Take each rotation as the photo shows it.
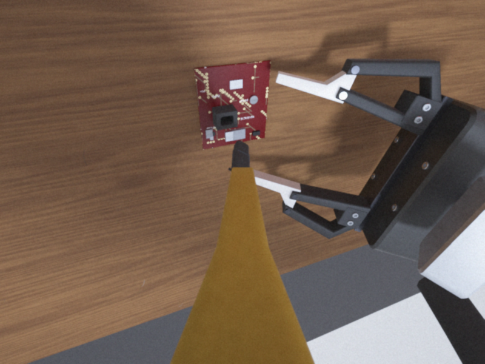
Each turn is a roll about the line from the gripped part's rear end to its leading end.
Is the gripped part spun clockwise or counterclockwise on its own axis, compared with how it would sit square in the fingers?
Clockwise
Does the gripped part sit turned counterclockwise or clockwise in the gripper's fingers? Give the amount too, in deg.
Clockwise, 31°
